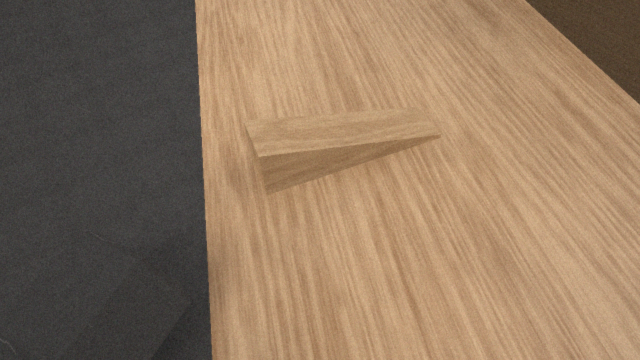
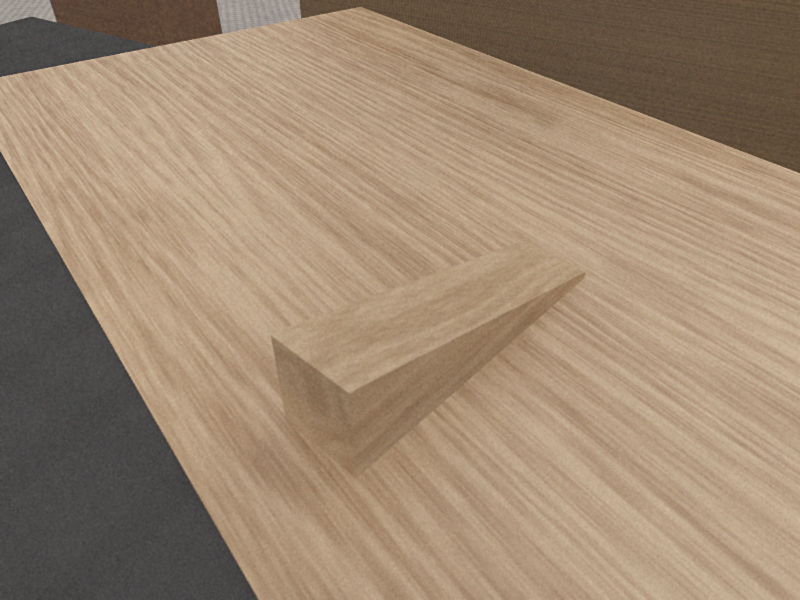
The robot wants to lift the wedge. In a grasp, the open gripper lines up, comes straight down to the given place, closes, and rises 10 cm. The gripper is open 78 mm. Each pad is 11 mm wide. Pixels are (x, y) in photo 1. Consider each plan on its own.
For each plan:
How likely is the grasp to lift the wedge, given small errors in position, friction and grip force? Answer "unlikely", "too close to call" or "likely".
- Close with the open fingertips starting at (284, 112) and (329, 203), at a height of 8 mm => likely
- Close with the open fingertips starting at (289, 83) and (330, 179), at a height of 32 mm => unlikely
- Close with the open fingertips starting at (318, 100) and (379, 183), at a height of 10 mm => likely
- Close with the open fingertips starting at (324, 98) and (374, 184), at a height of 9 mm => likely
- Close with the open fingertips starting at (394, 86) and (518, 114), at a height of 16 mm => unlikely
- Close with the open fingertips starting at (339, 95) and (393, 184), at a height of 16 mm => too close to call
